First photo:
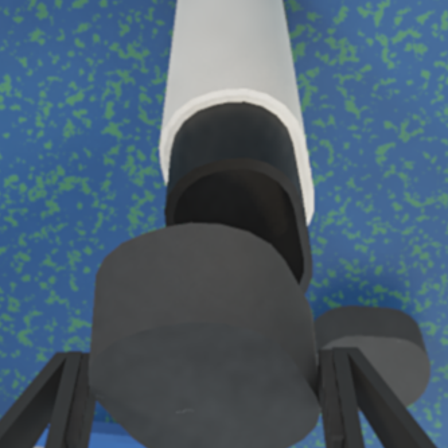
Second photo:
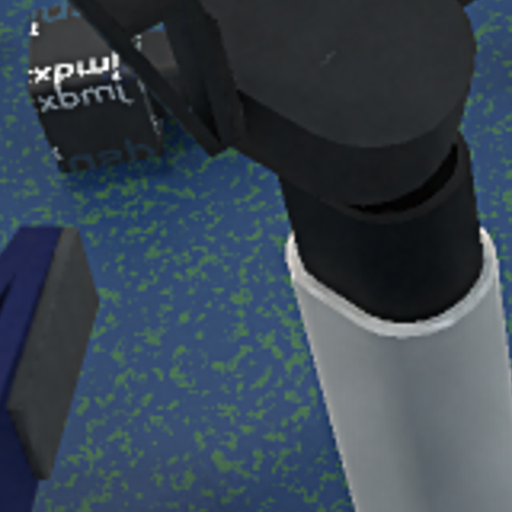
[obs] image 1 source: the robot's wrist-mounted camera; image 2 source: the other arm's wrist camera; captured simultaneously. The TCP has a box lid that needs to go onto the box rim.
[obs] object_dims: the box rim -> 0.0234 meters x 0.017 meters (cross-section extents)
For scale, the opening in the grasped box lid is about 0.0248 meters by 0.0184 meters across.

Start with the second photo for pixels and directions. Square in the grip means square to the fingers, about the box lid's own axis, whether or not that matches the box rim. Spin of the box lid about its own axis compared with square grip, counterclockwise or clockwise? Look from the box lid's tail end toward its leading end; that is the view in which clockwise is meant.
counterclockwise

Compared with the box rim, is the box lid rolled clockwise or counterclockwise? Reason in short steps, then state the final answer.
Across its leading end, its midline runs from [215, 28] to [443, 162]
Matched to the box rim, that would run from [231, 12] to [428, 179]
So it's rolled about 11° counterclockwise
=> counterclockwise

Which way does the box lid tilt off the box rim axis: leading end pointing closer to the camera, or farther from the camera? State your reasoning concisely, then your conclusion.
Leading end at [328, 94]
10 mm back along its center line: [333, 45]
If it were straight, that would be at [312, 25]
The difference has a component of 20.0 px closer to the camera
At about 6.66 px/mm, that's 20.0 / 6.66 = 3.0 mm
Its tail end leans asin(3.0 / 10) = 17° that way, so its leading end points farther from the camera
=> farther

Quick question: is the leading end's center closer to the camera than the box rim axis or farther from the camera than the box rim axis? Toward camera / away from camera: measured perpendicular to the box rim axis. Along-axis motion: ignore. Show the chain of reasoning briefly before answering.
The second photo: leading end at [328, 94], box rim at [370, 150]
The first photo: leading end at [206, 303], box rim at [239, 244]
Let g be the gap along the axis, d the offset away from the second photo's camera, and s the offset to the right in the second photo
s ≈ -3.2 mm
In the second photo it looks 6.6 mm out along the axis: 0.69 g + 0.72 d + 0.01 s = 6.6
In the first photo it looks 6.6 mm out along the axis: 0.49 g - 0.77 d + 0.41 s = 6.6
Solving: g = 12.2 mm, d = -2.5 mm
=> closer

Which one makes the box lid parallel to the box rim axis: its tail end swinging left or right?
left

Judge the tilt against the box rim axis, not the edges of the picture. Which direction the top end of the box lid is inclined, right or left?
It is inclined to the right.

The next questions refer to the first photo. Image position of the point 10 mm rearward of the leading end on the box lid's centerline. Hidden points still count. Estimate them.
[207, 376]

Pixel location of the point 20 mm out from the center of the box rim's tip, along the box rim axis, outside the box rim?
[242, 335]

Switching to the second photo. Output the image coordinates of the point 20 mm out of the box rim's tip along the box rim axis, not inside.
[343, 18]

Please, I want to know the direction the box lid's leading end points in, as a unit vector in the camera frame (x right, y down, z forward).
[-0.19, 0.48, 0.86]

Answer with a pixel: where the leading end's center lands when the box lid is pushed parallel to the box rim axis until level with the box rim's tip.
[345, 172]

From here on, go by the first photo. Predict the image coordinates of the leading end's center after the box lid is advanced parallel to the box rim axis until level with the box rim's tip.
[208, 250]

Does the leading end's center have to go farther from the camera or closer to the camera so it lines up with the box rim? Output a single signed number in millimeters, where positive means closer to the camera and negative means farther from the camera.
0.8
